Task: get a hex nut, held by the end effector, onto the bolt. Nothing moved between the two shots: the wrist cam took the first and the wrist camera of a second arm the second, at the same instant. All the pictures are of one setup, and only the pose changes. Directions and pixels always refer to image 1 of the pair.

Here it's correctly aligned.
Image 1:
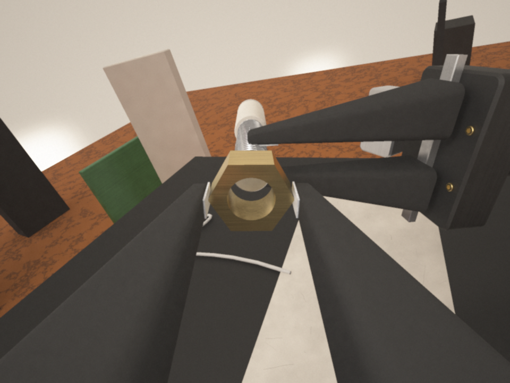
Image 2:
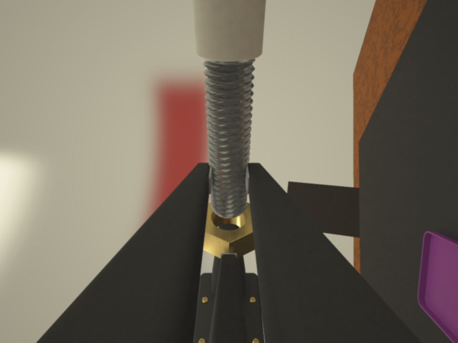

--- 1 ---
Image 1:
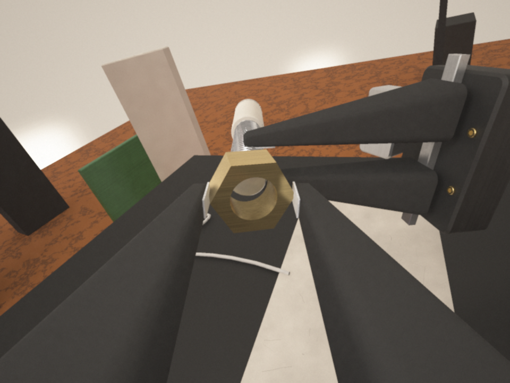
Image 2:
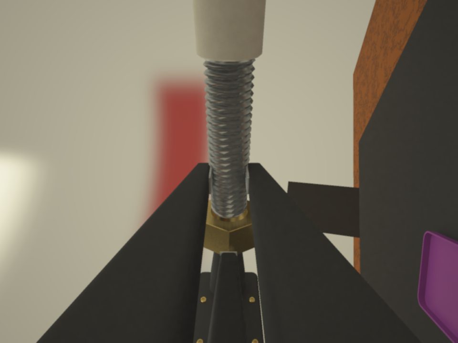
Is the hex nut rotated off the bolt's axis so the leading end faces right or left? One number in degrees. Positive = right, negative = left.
-11.2

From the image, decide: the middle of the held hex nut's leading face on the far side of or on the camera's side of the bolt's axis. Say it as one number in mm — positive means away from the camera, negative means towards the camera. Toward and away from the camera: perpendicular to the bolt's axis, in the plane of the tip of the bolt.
0

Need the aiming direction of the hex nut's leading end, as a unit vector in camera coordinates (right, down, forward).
[-0.21, -0.45, 0.87]

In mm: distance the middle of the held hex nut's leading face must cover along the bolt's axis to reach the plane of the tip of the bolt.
4 mm
